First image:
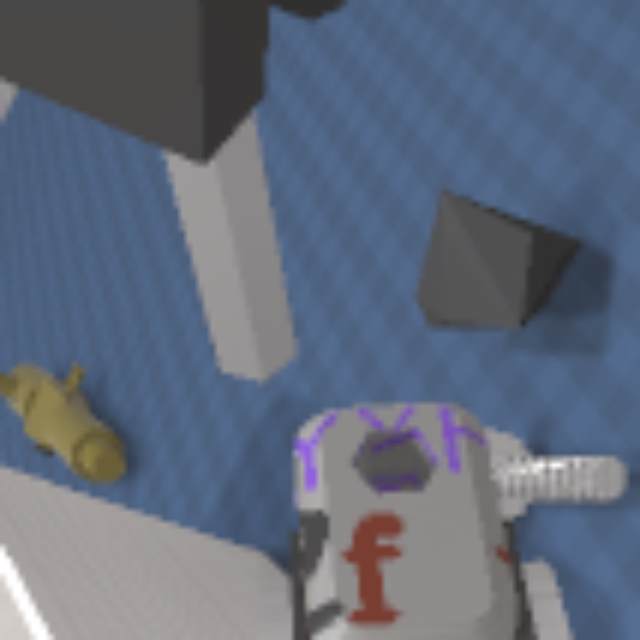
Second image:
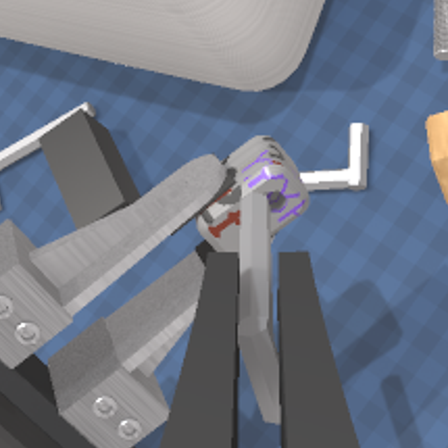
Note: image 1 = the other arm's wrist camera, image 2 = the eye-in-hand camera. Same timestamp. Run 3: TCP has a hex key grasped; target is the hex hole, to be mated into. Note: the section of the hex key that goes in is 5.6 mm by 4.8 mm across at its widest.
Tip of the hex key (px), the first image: [255, 348]
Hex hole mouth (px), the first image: [395, 460]
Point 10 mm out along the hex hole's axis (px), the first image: [398, 365]
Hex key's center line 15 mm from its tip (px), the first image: [222, 197]
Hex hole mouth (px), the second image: [272, 204]
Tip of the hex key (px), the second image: [255, 203]
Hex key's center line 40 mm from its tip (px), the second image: [255, 330]
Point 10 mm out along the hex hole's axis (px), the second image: [281, 228]
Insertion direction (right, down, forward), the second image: [-0.16, -0.26, 0.95]
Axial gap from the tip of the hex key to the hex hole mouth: 12.6 mm
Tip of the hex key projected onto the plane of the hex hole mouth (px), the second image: [245, 173]
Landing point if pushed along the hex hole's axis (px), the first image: [265, 470]

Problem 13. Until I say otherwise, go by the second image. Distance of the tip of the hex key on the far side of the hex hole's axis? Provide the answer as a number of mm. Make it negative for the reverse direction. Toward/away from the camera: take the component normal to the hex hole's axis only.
-8.5

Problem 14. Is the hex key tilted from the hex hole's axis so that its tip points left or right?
Right

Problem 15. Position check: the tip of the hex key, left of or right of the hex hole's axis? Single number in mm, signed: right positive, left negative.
-3.0

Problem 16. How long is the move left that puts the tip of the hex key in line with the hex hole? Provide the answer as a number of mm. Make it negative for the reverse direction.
-3.0

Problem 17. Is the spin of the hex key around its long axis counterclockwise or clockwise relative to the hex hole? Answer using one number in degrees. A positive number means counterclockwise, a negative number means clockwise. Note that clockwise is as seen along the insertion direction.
-22

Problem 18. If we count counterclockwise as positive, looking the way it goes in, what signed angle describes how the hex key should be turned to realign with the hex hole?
22°
